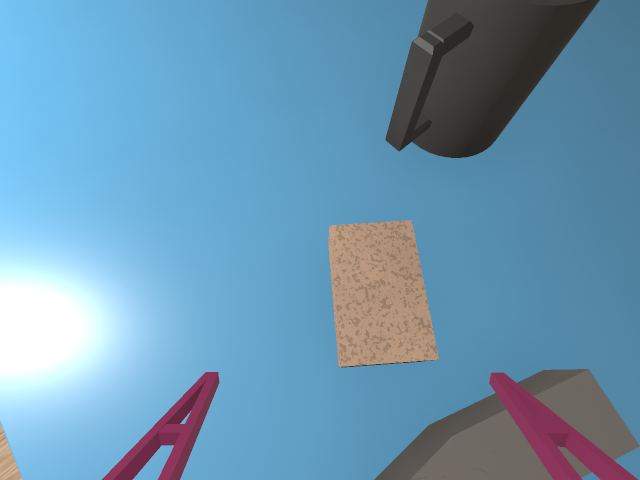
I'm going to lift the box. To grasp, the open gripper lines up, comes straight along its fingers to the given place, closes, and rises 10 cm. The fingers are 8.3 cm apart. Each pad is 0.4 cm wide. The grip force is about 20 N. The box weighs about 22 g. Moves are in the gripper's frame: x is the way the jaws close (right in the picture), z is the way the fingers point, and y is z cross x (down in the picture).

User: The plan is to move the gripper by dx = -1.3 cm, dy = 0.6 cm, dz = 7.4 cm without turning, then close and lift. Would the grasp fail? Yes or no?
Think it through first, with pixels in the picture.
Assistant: Open fingertips: (237, 288) and (394, 289)
Their height above the table: 1.5 cm
Way in: a finger hits the box at (407, 309).
Answer: Yes

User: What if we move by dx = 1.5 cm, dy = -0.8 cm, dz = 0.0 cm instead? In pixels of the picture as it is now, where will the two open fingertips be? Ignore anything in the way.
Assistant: (266, 355) and (544, 355)

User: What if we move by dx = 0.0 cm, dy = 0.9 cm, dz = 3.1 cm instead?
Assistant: (244, 341) and (448, 341)
